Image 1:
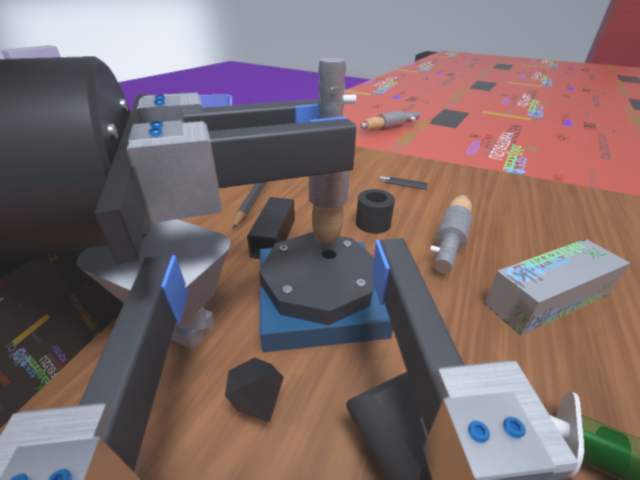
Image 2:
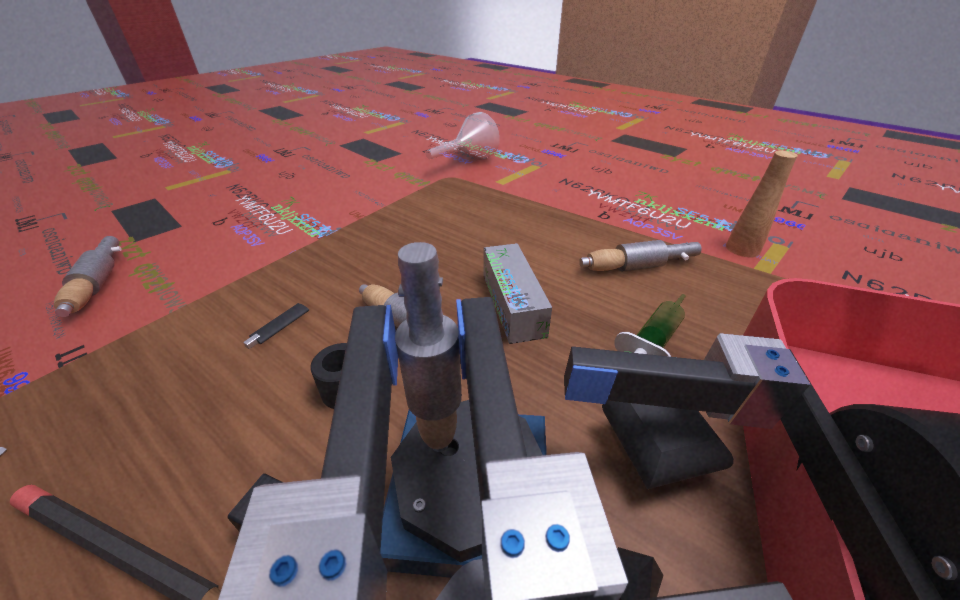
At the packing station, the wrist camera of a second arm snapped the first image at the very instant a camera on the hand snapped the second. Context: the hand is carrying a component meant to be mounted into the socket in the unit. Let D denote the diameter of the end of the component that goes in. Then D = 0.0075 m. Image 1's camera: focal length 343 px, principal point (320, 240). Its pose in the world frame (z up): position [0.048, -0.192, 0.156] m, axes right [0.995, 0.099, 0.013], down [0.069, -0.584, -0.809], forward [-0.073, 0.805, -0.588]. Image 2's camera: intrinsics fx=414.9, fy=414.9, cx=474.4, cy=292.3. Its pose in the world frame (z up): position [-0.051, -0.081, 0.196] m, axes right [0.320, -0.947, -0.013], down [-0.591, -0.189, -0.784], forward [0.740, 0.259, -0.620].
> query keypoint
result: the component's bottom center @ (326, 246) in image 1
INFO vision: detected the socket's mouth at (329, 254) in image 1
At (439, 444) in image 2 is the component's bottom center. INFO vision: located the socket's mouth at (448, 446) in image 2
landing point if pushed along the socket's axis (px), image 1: (326, 250)
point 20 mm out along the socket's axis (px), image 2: (446, 419)
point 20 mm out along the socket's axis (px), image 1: (330, 225)
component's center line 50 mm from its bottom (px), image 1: (329, 166)

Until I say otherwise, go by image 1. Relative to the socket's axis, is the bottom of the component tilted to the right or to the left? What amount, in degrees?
0 degrees

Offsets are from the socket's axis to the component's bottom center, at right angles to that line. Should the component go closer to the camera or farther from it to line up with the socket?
Closer
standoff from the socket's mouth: 2.9 mm
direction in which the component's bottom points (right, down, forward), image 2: [0.01, 0.78, 0.62]
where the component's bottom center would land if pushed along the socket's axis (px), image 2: (440, 448)

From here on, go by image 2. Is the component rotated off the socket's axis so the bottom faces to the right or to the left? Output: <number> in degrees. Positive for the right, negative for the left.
0
